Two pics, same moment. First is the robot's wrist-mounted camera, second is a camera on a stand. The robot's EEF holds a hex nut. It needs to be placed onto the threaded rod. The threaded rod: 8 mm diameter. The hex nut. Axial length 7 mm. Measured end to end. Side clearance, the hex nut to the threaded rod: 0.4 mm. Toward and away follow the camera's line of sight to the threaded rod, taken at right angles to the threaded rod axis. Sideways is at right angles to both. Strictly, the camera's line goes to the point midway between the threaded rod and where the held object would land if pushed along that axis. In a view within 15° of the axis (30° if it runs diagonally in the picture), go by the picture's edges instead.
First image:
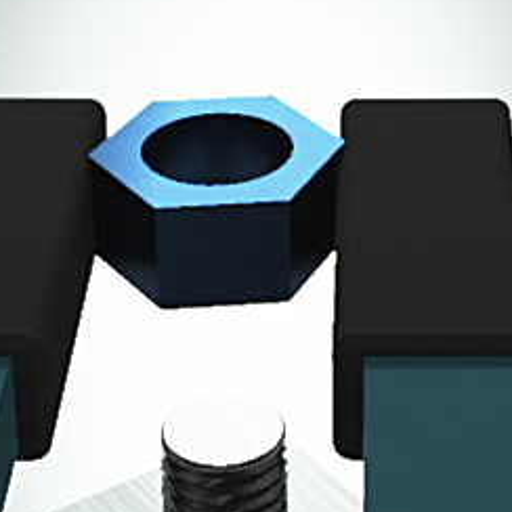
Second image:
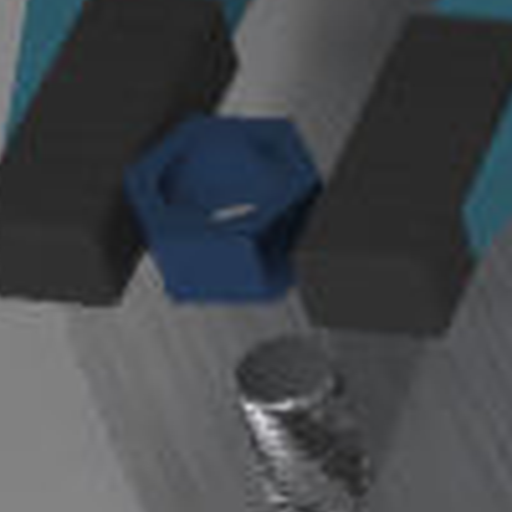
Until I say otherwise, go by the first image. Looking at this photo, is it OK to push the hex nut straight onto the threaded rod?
Yes. It's lined up and straight, so slide it straight on.
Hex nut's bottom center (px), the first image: (220,250)
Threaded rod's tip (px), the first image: (223,427)
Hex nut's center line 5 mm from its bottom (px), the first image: (218,175)
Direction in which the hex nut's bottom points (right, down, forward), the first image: [0.00, 0.94, 0.35]
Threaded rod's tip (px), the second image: (283,369)
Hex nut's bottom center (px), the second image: (243,246)
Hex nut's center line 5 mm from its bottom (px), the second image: (227,195)
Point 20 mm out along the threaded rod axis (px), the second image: (220,168)
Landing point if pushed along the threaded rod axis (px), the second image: (281,369)
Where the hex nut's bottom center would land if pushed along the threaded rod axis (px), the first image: (225,427)
